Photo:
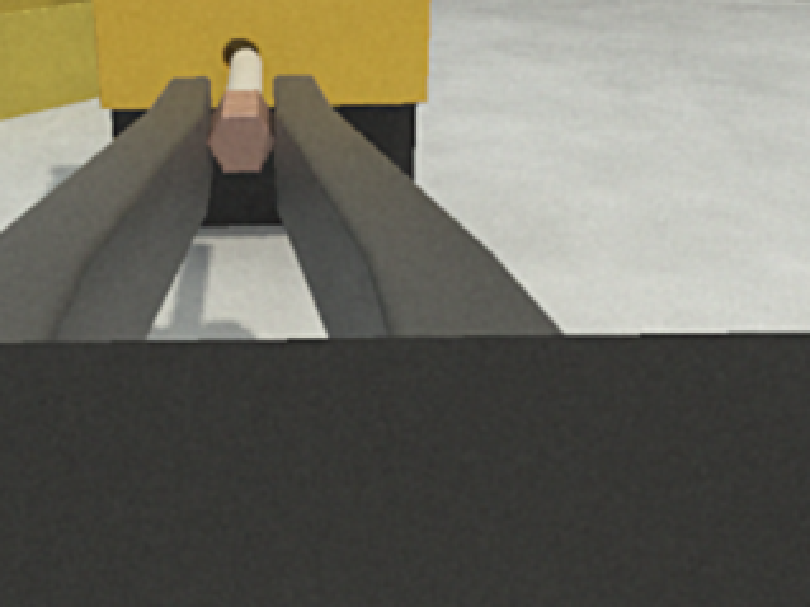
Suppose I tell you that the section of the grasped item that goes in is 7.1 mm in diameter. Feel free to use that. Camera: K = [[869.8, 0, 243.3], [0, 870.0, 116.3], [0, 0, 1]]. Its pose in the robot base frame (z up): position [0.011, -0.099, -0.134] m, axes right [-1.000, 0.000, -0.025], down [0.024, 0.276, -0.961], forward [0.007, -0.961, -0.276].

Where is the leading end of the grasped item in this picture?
(246, 64)
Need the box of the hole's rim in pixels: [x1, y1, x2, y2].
[222, 38, 258, 73]
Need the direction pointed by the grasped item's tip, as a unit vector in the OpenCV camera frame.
[0.02, -0.28, 0.96]
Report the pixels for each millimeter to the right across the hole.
4.0
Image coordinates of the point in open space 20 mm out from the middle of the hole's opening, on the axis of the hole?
(239, 74)
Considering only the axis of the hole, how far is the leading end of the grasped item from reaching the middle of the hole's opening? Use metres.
Unclear from nearly end-on: roughly 0.0070 to 0.0290 m. A look from the side would settle it.
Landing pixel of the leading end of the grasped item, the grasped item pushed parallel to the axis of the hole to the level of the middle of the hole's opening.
(246, 54)
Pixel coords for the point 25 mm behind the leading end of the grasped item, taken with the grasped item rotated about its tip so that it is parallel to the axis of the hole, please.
(244, 90)
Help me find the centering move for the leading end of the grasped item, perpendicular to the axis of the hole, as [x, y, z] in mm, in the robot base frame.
[1.5, 0.0, -0.4]
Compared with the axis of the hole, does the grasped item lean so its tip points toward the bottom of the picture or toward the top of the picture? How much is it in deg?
0°
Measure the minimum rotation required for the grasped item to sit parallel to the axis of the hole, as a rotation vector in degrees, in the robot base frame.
[0, 0, 0]
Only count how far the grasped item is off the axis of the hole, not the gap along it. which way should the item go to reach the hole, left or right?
left
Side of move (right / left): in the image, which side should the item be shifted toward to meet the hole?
Left
